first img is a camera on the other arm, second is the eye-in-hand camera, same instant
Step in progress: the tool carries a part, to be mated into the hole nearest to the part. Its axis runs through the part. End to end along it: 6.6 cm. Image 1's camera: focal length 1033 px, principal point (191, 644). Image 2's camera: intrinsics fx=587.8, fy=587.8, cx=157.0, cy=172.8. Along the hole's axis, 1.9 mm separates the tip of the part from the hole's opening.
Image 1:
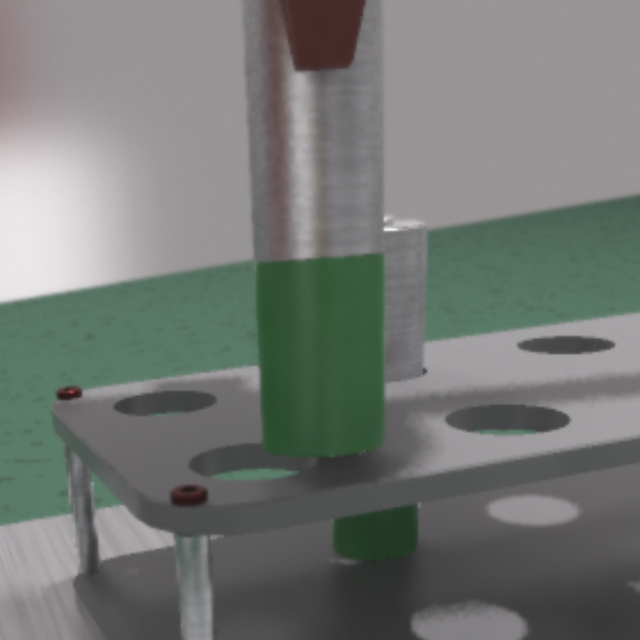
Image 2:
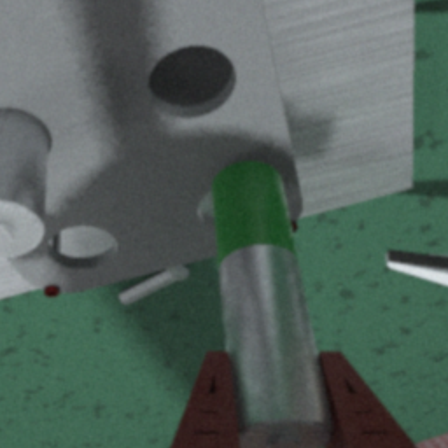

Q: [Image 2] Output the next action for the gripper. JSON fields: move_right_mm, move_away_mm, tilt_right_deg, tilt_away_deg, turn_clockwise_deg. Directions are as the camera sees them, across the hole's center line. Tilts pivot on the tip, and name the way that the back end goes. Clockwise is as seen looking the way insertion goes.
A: {"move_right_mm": -4.8, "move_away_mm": 9.5, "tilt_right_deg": 5, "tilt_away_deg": 1, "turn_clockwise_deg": 0}
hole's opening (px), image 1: (253, 460)
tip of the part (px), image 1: (323, 446)
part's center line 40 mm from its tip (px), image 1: (315, 153)
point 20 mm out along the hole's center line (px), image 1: (247, 325)
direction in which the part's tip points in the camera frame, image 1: [0.07, 0.93, 0.35]
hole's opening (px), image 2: (233, 206)
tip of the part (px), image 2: (246, 185)
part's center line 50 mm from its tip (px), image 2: (272, 364)
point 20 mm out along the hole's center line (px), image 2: (248, 265)
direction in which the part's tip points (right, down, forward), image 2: [0.00, -0.71, 0.70]
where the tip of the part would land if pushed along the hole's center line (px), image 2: (244, 179)
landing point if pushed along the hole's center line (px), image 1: (323, 459)
